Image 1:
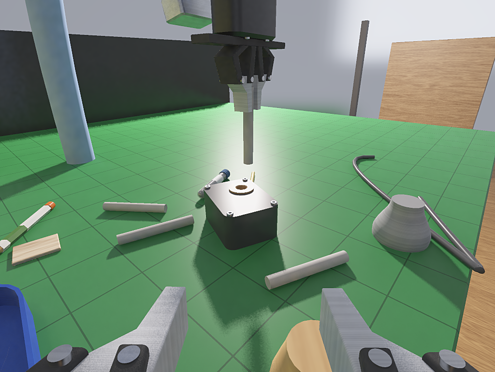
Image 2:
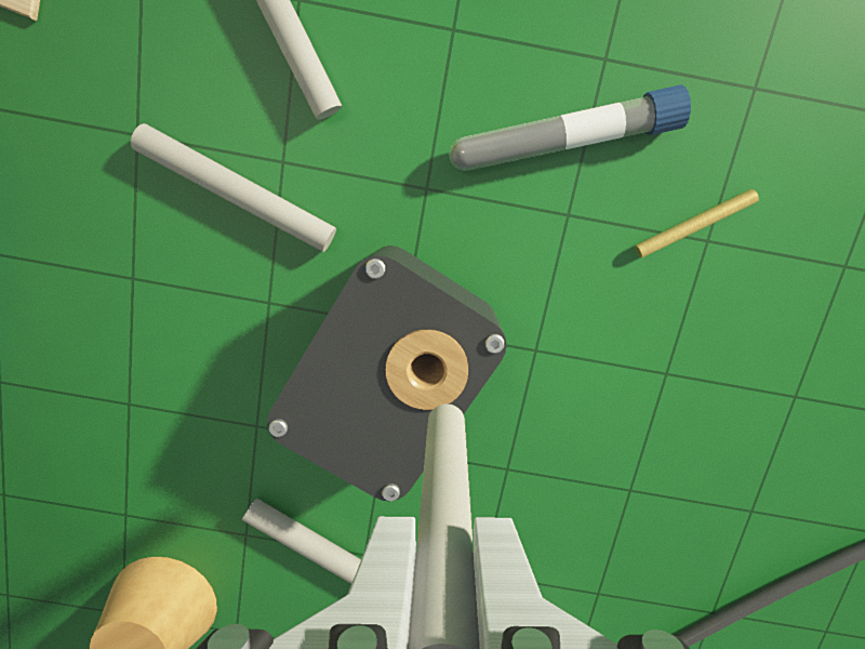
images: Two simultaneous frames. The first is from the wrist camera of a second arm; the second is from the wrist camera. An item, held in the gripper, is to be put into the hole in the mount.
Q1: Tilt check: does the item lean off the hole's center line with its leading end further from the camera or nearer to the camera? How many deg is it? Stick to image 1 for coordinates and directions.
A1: Further, 1°
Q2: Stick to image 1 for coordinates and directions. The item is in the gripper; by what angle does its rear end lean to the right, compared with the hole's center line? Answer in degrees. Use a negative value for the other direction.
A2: 1
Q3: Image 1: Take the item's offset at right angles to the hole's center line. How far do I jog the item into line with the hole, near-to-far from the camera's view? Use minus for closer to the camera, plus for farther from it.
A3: -2.4 mm
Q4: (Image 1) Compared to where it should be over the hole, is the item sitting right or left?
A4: right
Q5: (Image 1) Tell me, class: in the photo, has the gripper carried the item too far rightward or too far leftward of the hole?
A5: It has carried it too far rightward.
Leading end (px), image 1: (248, 162)
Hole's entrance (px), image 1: (241, 187)
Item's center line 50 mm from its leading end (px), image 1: (248, 114)
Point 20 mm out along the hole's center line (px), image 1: (240, 169)
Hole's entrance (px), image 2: (426, 371)
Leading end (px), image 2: (446, 420)
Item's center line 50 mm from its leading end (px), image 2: (444, 541)
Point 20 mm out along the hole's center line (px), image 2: (424, 393)
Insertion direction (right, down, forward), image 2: [0.02, -0.24, 0.97]
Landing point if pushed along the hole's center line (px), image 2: (446, 386)
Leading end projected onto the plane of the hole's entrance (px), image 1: (248, 186)
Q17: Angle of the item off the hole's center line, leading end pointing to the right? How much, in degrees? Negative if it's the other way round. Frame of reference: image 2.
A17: 0
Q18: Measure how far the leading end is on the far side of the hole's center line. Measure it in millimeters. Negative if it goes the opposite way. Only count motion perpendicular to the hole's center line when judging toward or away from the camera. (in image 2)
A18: 5.1
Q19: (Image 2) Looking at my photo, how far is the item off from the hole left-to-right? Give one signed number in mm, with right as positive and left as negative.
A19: +6.6 mm
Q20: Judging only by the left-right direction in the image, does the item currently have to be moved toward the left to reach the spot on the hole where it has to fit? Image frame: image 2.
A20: Yes
